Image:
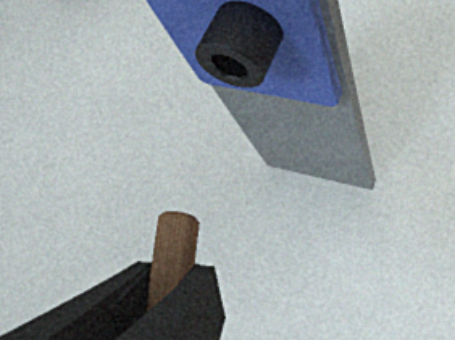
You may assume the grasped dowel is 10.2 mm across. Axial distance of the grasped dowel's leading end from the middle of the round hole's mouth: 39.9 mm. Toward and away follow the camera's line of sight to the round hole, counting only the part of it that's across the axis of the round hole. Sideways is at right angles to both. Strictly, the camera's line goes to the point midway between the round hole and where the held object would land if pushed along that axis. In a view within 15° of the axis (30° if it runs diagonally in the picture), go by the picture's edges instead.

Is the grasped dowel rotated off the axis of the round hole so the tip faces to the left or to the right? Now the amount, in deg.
12° left
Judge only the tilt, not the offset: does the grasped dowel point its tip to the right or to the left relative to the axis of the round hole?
left
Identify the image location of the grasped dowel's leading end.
[179, 216]
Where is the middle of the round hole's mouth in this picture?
[228, 67]
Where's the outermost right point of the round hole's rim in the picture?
[246, 76]
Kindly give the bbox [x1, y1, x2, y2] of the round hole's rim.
[210, 55, 246, 78]
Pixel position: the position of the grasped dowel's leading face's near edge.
[180, 211]
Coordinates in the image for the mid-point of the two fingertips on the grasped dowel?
[182, 287]
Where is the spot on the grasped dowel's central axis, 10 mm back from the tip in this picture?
[174, 257]
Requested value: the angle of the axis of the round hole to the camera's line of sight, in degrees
64
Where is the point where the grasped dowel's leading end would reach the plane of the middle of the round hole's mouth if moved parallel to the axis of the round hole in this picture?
[239, 73]
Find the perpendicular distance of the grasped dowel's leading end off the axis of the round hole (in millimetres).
3.5
